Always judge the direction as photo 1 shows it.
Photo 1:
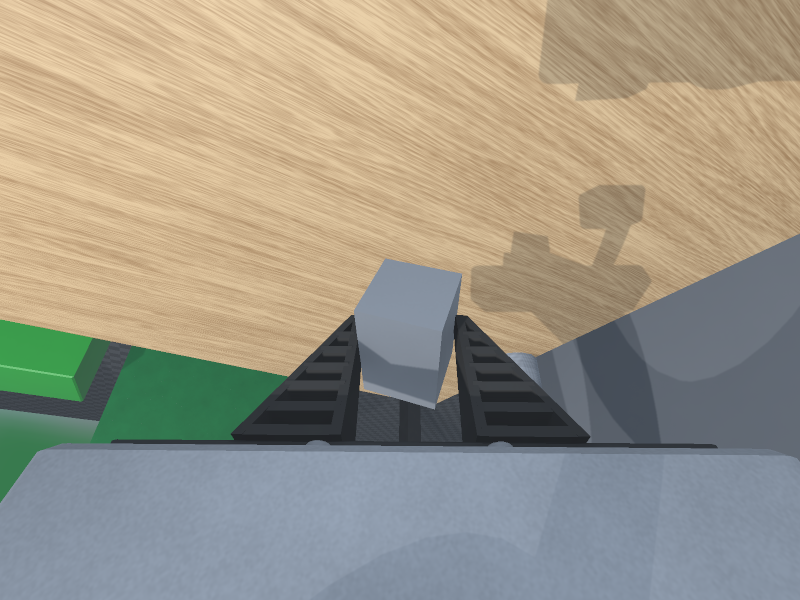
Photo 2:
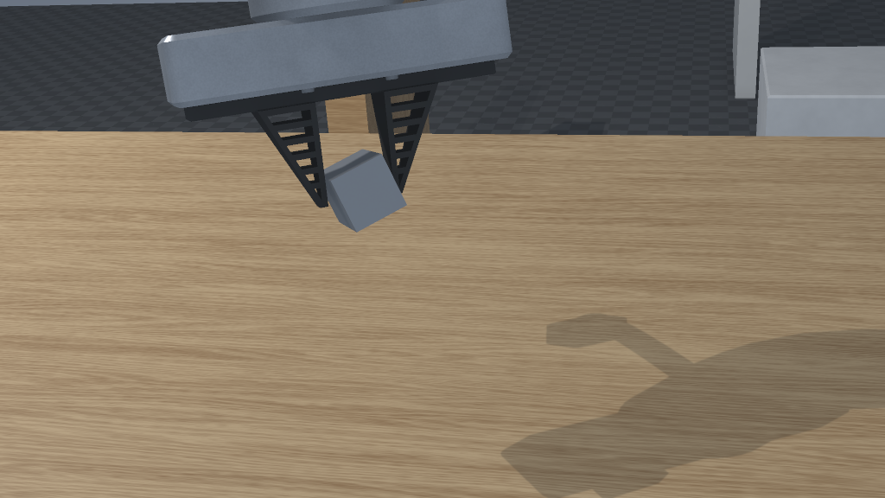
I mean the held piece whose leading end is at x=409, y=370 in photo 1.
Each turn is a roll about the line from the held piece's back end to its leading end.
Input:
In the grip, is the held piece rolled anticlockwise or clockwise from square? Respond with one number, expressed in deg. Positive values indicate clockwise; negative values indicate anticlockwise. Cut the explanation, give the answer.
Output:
18
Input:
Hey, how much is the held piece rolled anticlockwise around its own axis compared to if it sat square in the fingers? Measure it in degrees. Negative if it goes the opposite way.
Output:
-18
